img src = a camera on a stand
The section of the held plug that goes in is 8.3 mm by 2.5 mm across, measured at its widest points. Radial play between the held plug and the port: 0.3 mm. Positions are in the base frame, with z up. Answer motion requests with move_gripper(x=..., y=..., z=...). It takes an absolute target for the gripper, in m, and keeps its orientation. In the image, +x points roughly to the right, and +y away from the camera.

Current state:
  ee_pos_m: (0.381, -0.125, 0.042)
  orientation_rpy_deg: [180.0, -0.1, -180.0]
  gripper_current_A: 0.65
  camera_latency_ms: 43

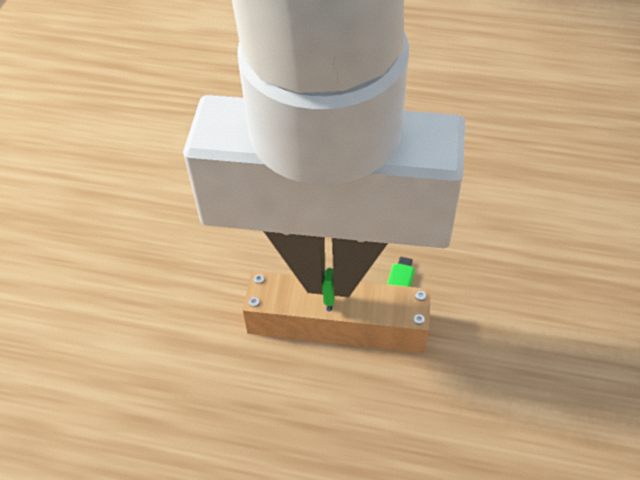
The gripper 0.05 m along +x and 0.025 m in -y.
move_gripper(x=0.431, y=-0.150, z=0.042)
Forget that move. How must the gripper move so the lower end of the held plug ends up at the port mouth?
move_gripper(x=0.381, y=-0.125, z=0.040)
